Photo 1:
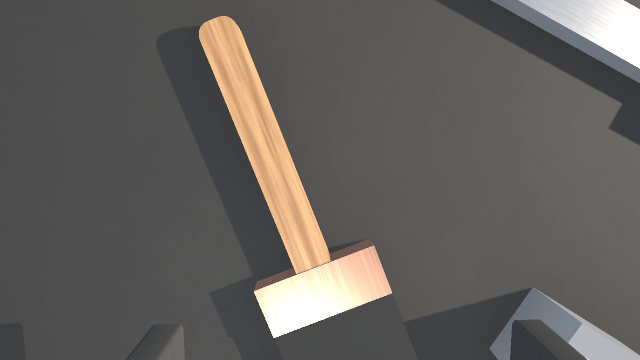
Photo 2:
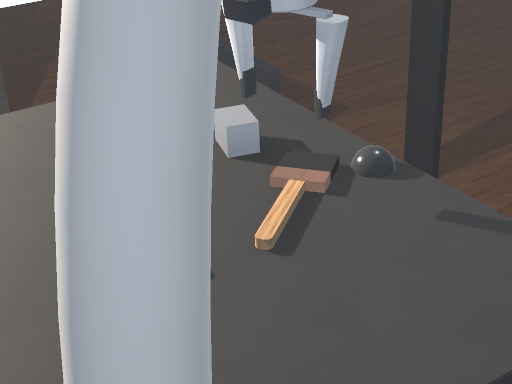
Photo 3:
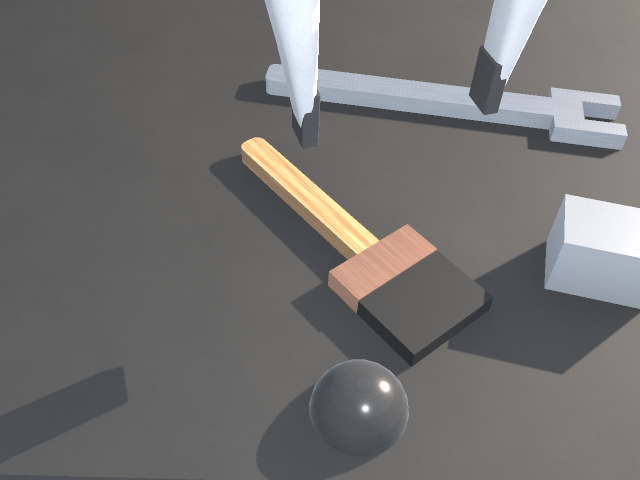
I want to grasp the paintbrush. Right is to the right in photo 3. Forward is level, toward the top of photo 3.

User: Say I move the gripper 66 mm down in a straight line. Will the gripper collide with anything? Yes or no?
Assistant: No
